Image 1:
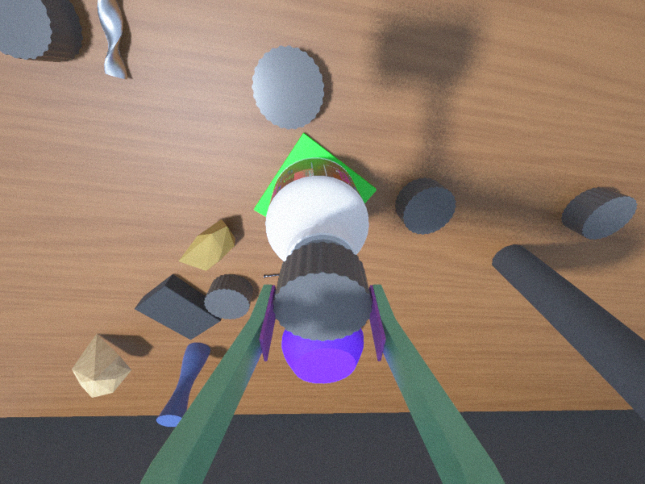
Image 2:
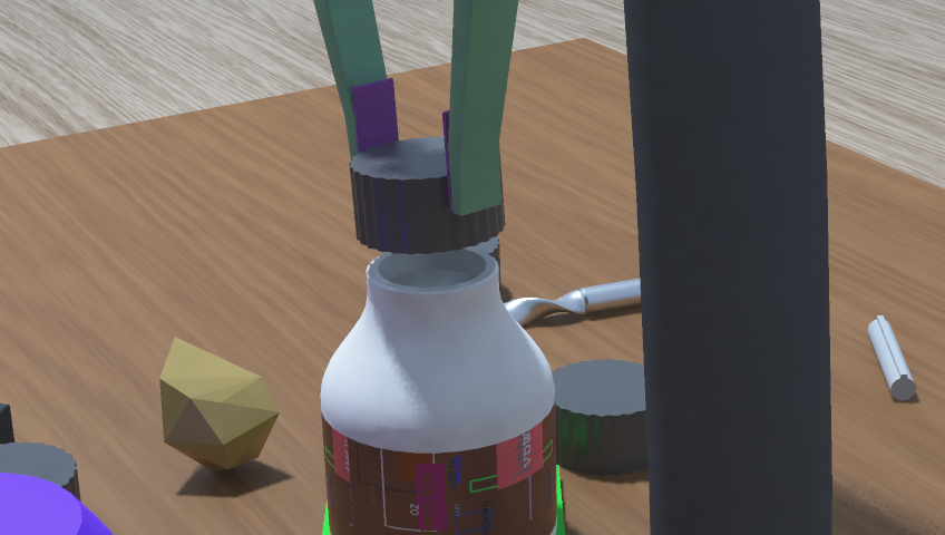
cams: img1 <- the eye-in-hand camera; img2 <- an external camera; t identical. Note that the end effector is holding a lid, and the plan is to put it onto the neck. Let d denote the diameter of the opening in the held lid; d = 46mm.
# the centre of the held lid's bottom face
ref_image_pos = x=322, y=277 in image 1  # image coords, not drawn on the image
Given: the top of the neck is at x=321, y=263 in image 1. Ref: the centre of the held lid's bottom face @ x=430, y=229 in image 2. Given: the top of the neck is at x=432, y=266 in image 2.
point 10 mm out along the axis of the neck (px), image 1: x=322, y=273
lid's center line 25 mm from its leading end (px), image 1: x=322, y=309
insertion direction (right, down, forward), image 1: [-0.07, -0.55, 0.83]
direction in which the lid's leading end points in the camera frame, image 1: [0.00, -0.55, 0.84]
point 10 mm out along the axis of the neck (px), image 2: x=430, y=238
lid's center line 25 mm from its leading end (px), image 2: x=424, y=158
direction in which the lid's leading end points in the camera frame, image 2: [0.07, 0.94, 0.33]
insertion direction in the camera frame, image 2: [0.03, 0.92, 0.38]
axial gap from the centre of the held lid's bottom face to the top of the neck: 13 mm
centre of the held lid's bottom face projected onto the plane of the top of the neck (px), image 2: x=432, y=265
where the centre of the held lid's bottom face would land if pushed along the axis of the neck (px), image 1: x=321, y=263

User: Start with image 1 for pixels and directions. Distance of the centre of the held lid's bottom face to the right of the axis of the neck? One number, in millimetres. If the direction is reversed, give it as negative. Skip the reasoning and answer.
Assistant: 0

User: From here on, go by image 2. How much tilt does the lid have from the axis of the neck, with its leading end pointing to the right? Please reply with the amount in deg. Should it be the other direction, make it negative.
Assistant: +2.2
